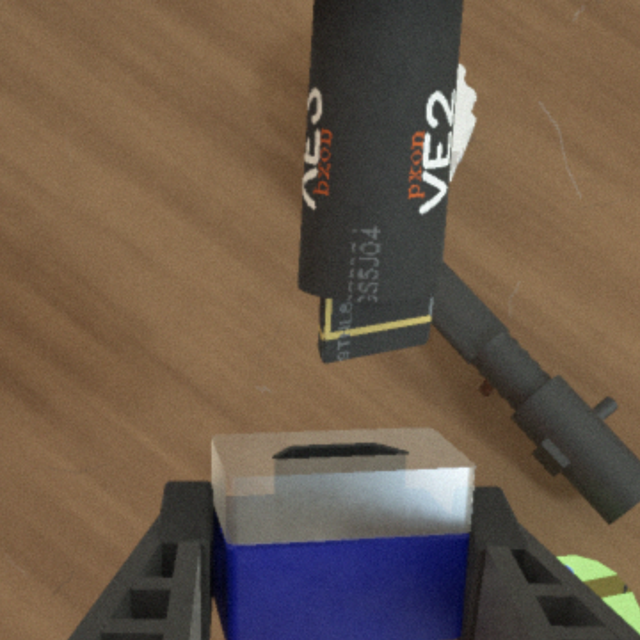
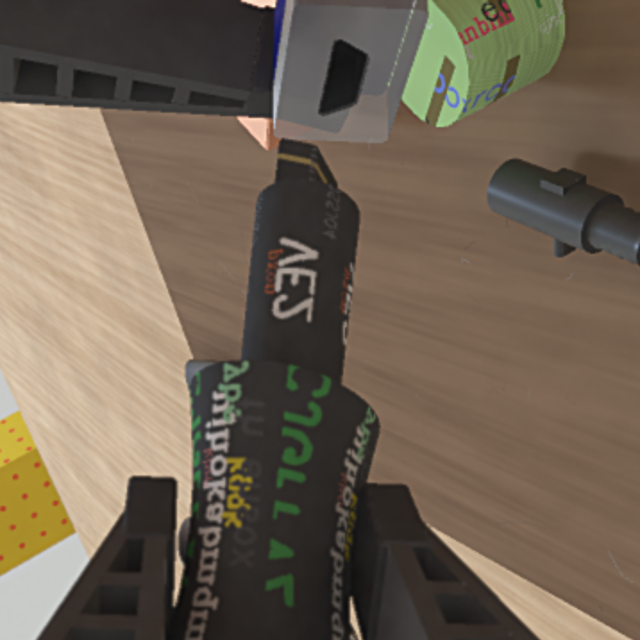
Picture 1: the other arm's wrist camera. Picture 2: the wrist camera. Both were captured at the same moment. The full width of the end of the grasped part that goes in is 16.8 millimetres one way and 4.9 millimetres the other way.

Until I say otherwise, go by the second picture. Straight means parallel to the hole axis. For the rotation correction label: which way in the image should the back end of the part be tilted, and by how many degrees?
Right, 5°
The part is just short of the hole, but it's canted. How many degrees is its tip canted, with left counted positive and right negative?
-5°
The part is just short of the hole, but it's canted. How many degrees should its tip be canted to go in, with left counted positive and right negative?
+5°
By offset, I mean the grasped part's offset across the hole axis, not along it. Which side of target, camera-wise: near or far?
Far.
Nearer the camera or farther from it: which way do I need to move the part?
Nearer the camera.
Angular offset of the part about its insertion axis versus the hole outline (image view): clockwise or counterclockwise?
counterclockwise
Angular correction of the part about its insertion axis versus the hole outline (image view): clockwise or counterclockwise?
clockwise
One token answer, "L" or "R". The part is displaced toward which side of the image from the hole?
L
